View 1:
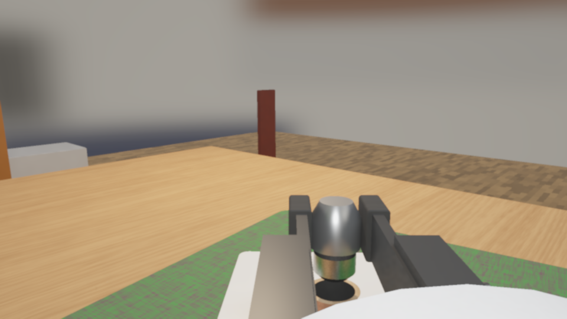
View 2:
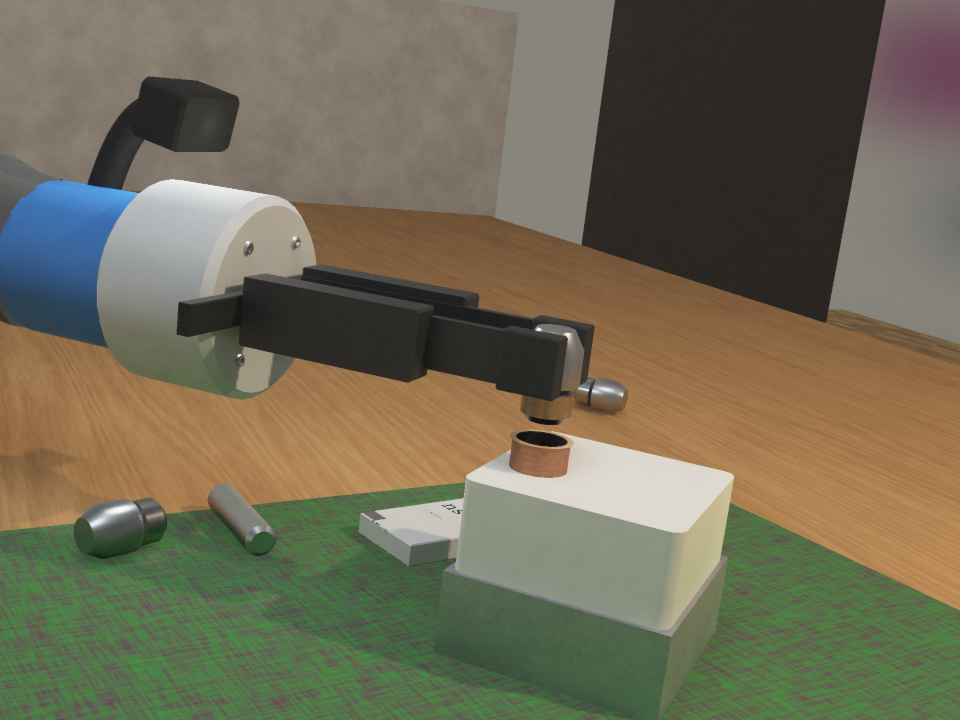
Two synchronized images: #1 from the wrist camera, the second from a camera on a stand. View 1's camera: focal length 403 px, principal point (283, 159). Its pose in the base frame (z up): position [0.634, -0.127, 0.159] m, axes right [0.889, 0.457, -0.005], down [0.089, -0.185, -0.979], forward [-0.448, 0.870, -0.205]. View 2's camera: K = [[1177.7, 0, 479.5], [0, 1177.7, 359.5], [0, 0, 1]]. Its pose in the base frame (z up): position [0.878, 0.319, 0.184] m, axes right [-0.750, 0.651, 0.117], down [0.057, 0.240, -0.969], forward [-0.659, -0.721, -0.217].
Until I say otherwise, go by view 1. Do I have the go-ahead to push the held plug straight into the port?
Yes. It's lined up and straight, so push it straight in.
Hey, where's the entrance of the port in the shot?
(333, 289)
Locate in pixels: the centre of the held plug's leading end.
(334, 274)
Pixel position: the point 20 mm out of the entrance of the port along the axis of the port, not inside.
(334, 248)
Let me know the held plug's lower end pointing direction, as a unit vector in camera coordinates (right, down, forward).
[0.00, 0.98, 0.21]
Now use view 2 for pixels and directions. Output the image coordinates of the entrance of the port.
(541, 438)
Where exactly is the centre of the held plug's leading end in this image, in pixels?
(544, 419)
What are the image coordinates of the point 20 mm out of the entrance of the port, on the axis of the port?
(548, 386)
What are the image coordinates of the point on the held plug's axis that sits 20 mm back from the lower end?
(551, 366)
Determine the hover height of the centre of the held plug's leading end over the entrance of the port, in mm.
7.3
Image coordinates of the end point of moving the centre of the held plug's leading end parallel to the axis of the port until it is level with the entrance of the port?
(541, 438)
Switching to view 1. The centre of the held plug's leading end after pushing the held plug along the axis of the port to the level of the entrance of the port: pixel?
(333, 289)
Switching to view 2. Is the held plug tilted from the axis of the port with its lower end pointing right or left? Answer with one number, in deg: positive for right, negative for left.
0
